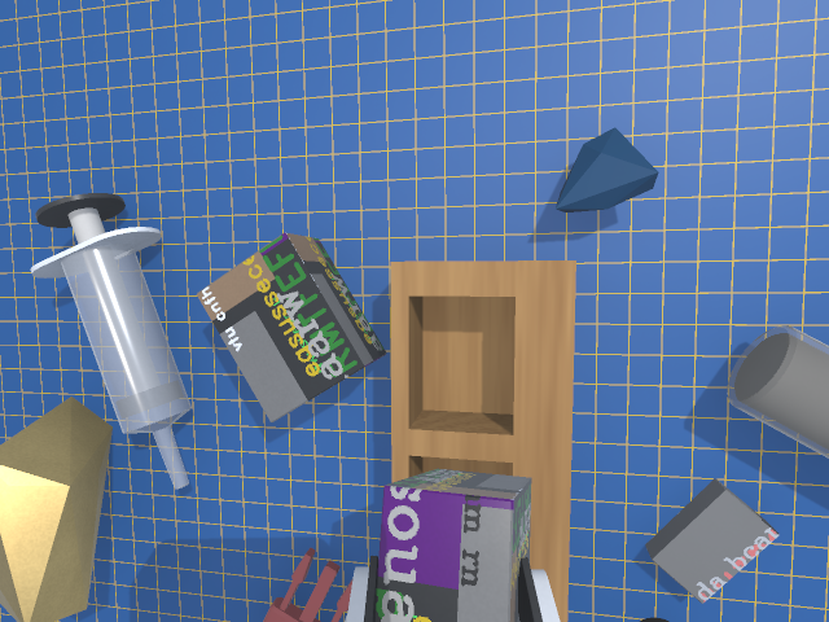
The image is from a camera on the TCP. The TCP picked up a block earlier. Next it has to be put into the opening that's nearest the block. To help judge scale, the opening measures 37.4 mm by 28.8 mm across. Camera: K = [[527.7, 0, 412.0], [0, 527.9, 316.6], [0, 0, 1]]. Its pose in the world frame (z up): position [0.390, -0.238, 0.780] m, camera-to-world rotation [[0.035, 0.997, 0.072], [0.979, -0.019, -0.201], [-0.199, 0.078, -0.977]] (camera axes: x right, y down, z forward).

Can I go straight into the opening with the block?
Not yet. Tilt the block's back end 8 degrees to the right and 14 degrees further from the camera, pivoting on its leading end. Shift the block 6 mm to the left and 2 mm further from the camera. Then guide it straight in.
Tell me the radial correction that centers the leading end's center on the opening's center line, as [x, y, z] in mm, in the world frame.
[0.3, -6.6, 0.0]
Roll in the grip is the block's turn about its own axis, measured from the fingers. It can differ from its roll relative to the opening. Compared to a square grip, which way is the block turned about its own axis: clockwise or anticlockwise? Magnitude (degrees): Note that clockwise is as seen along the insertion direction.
Clockwise, 3 degrees
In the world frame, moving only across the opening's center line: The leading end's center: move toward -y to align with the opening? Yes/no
Yes
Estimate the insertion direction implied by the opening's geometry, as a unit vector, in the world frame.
[0.00, 0.00, -1.00]
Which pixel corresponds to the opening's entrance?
(459, 524)
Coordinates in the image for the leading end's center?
(480, 539)
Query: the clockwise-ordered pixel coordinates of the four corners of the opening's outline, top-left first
(408, 455), (512, 462), (511, 594), (409, 582)
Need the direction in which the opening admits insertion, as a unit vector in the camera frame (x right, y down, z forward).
[0.20, -0.08, 0.98]
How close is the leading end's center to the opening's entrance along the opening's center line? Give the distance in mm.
8 mm
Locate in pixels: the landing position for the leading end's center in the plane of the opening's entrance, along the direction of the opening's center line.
(483, 524)
